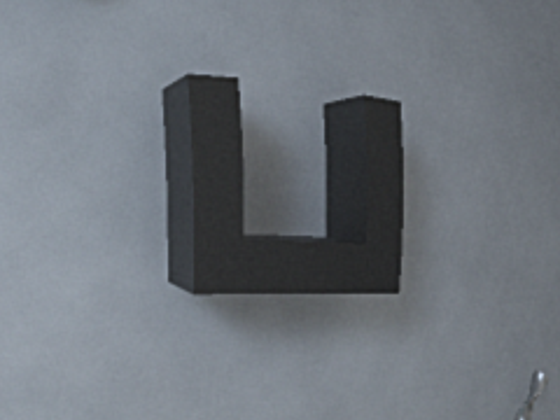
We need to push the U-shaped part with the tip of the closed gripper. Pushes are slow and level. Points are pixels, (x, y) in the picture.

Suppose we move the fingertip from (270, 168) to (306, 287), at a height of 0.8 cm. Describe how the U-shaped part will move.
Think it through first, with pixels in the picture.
In the picture, it goes mostly down.
The center of mass is at (289, 208). Projected to the push's height, it's at (280, 207).
The push's line passes through the center of mass.
Pushing down, through the center of mass, slides it with almost no turn.
Answer: It slides along with almost no turn.
